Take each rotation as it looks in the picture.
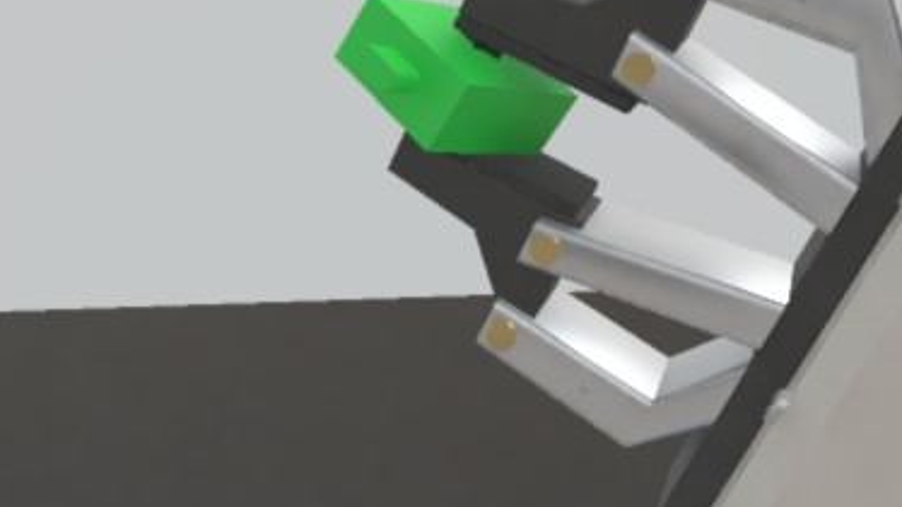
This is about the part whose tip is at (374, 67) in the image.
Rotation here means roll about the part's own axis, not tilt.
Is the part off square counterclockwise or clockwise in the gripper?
clockwise
